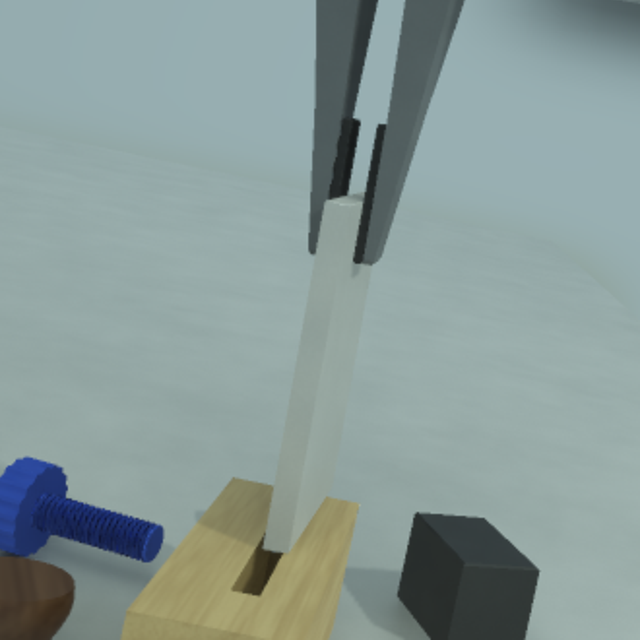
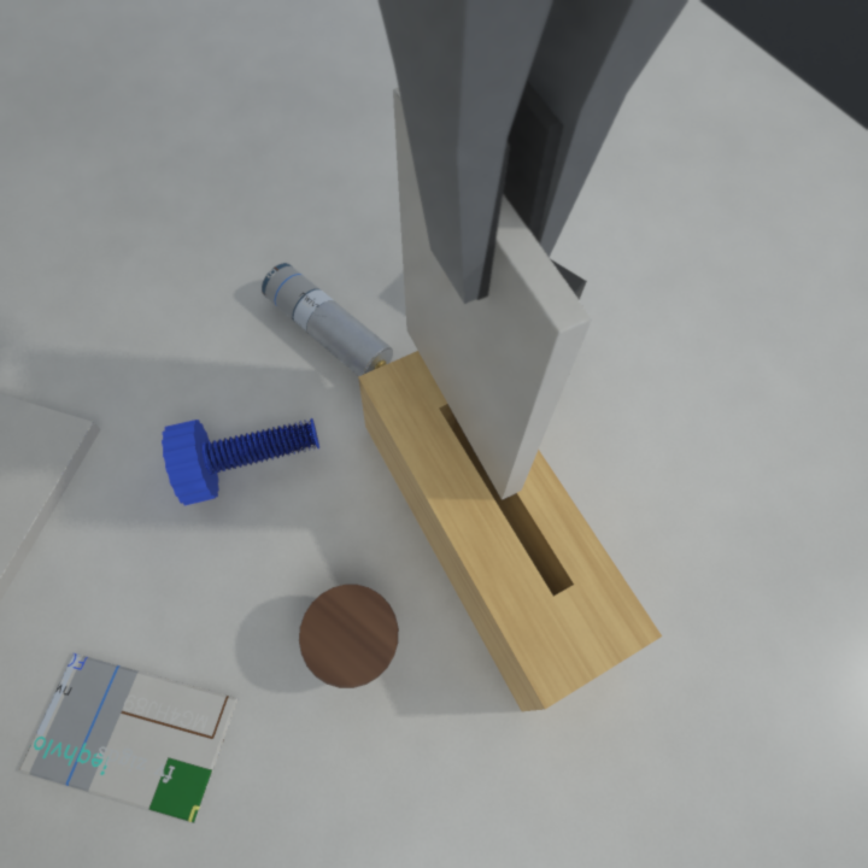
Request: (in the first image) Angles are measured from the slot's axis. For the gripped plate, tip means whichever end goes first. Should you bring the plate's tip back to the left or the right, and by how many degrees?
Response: The left, 2°
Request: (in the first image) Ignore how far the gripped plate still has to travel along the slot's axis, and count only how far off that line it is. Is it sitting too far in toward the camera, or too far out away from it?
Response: Too far out away from it
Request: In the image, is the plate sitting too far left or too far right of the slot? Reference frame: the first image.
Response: Right
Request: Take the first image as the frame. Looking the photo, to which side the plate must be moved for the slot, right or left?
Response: Left
